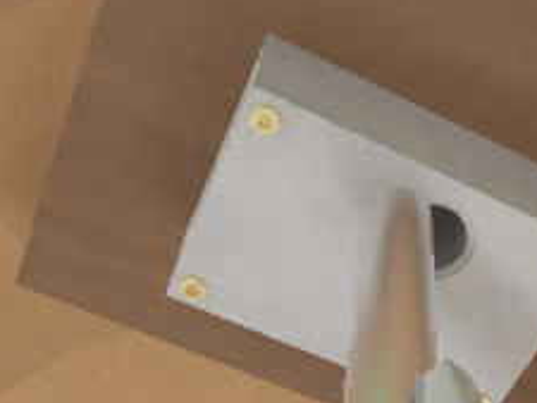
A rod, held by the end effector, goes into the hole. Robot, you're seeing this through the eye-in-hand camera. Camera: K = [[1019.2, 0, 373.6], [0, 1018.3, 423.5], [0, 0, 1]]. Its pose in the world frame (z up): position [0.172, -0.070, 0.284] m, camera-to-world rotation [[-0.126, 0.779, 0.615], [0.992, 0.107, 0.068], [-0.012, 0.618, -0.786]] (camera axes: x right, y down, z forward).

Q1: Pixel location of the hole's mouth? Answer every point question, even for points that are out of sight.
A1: (431, 242)
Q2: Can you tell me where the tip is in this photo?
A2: (395, 216)
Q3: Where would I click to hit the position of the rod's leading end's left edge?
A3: (366, 217)
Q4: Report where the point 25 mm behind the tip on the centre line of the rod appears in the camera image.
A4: (394, 274)
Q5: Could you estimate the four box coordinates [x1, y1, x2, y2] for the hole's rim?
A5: [394, 208, 467, 274]
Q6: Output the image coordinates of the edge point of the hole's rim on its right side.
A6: (467, 240)
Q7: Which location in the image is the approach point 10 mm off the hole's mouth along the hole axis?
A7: (432, 263)
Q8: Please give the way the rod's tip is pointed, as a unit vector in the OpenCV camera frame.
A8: [0.03, -0.64, 0.77]
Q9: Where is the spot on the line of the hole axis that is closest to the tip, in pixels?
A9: (431, 248)
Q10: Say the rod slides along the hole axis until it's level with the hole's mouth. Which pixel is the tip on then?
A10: (395, 209)
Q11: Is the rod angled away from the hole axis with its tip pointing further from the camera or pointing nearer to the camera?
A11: nearer
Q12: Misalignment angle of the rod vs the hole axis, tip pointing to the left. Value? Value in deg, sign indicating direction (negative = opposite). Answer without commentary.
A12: -1
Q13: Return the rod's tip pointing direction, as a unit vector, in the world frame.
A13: [-0.03, 0.01, -1.00]
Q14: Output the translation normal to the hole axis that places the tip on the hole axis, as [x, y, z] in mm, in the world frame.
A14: [7.1, 9.5, 0.0]
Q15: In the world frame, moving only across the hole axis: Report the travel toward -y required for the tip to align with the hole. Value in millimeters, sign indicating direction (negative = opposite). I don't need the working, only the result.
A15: -9.5
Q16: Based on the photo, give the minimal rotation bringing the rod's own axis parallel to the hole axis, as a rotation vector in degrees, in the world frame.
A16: [-1, -2, 0]
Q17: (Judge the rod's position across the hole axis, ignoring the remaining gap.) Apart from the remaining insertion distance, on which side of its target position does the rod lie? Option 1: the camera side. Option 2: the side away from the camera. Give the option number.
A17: 1
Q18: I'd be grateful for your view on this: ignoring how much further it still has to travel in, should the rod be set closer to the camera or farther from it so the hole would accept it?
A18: farther
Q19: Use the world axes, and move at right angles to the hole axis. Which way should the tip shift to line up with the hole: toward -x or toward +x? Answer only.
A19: +x
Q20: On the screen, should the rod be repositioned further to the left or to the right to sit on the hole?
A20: It should be repositioned further to the right.
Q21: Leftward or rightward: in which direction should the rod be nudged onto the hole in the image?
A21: Rightward
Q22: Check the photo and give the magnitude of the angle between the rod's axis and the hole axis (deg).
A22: 2
